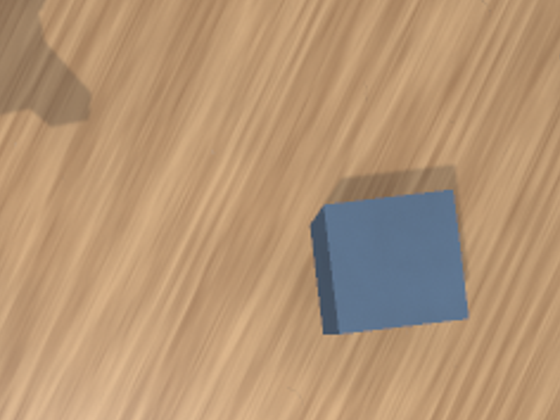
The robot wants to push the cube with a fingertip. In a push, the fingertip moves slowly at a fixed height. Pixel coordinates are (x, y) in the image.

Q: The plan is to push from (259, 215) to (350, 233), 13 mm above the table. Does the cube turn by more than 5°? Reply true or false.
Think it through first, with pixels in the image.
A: In the image, it goes mostly right.
The center of mass is at (383, 268). Projected to the push's height, it's at (377, 270).
The push's line passes above the center of mass.
Pushing right, above the center of mass, turns it clockwise.
Answer: true
